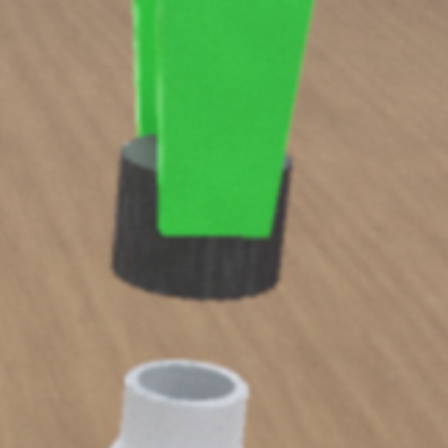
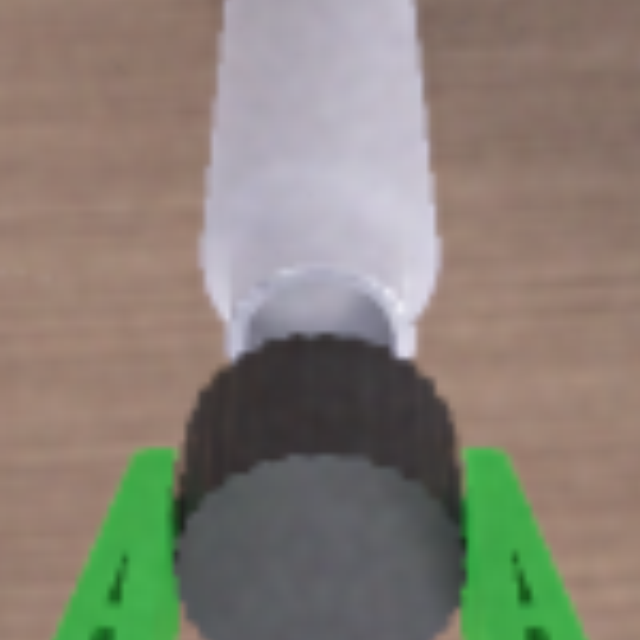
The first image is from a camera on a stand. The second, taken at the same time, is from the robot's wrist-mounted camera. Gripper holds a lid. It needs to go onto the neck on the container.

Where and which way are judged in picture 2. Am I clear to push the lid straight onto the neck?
Yes. It's lined up and straight, so push it straight on.
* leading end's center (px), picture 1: (194, 272)
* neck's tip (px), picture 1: (186, 382)
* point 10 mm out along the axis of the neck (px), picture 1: (191, 328)
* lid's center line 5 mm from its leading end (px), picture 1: (197, 244)
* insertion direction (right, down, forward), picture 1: [-0.01, 0.92, 0.38]
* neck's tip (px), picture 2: (320, 345)
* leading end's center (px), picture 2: (320, 447)
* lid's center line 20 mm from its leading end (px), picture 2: (320, 568)
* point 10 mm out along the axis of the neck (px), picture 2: (320, 395)
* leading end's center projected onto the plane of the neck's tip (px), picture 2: (320, 342)
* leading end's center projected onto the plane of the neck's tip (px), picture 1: (184, 382)
